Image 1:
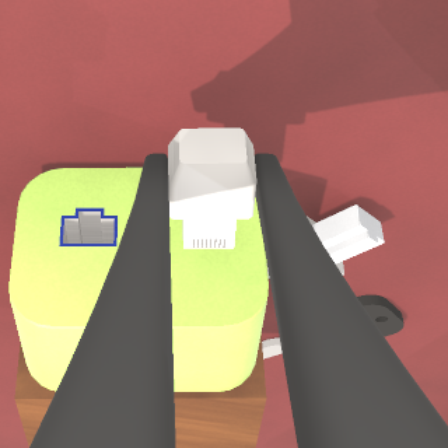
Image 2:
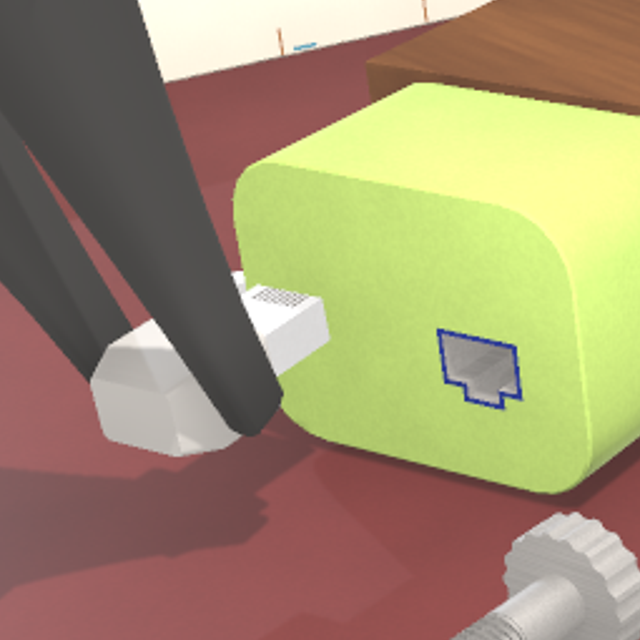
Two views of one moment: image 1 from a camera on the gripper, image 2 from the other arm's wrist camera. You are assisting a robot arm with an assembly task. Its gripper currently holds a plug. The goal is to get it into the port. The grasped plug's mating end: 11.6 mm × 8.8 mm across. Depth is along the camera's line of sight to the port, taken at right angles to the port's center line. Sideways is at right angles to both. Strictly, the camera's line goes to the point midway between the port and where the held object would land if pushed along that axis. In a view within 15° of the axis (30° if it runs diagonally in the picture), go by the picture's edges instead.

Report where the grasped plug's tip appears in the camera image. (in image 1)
(208, 237)

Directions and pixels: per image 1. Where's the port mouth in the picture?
(88, 231)

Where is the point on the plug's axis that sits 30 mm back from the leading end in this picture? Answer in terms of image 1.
(212, 153)

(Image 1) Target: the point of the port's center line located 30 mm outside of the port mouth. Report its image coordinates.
(80, 154)

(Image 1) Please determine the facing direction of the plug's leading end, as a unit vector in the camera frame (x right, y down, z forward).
[0.02, 0.67, 0.75]

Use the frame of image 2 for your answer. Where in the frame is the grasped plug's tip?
(294, 311)

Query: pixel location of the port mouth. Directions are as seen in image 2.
(479, 364)

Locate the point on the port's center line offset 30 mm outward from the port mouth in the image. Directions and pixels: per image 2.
(340, 457)

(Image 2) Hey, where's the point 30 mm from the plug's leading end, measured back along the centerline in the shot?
(148, 408)

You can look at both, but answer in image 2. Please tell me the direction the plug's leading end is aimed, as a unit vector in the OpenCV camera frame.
[0.45, -0.49, 0.74]

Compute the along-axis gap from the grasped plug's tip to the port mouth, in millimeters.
5 mm

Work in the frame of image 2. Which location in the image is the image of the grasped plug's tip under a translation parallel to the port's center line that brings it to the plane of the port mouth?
(316, 298)

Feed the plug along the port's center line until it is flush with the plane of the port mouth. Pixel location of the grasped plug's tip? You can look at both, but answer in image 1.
(207, 248)

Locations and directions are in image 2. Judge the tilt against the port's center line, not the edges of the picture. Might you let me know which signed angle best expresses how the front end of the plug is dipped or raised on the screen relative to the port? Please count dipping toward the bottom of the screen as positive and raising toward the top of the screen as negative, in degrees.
-2°

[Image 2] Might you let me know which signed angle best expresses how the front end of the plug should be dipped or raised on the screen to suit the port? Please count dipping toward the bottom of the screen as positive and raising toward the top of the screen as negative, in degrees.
+2°

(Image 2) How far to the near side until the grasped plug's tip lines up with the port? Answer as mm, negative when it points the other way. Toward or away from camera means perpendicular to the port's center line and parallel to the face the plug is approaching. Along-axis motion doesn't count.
20

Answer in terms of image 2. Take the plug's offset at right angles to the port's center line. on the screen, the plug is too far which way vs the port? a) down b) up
b

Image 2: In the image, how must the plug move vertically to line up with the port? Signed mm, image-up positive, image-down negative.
-20 mm
